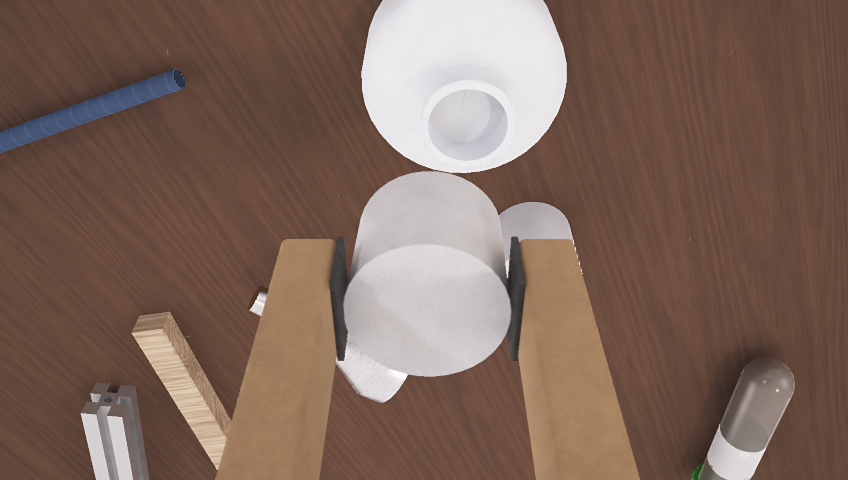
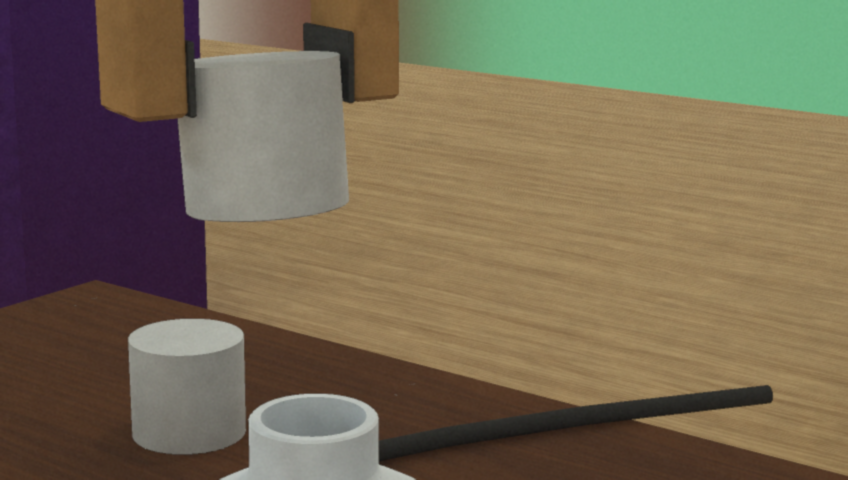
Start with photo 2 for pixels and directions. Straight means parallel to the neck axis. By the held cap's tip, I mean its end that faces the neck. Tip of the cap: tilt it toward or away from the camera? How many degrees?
Away, 4°

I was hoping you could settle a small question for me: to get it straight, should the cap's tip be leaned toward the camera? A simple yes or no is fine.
No

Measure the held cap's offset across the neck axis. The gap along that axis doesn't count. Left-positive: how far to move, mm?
-9.5 mm

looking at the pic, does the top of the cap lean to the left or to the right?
left

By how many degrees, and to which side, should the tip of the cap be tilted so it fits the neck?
4° to the left

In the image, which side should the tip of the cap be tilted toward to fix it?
Left

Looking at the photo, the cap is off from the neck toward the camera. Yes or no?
Yes

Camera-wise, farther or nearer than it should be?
Nearer

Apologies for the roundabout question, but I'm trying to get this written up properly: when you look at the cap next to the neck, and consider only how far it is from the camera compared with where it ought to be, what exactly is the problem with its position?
It's too close to the camera
